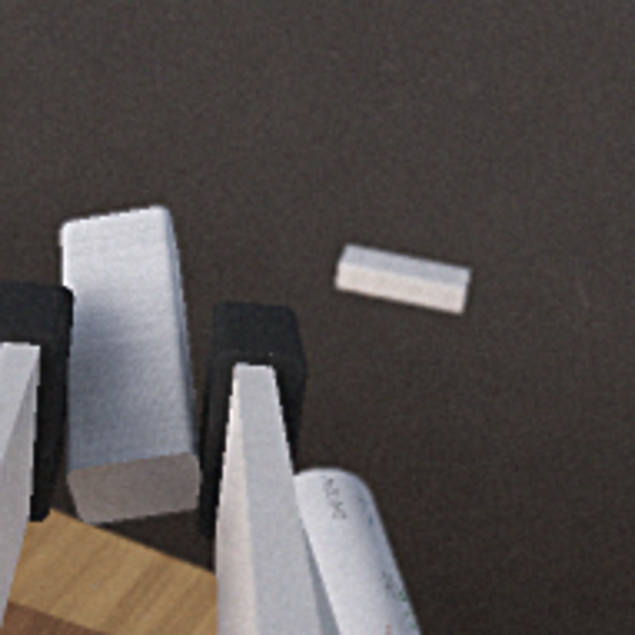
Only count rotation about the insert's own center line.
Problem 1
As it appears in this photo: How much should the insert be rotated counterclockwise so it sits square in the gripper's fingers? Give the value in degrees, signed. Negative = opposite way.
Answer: -13.1
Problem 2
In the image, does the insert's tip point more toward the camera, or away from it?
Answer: away
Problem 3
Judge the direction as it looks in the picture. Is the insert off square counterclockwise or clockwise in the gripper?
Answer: counterclockwise
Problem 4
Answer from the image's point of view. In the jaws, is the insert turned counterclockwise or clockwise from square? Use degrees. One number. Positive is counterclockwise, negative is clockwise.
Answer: 13.1
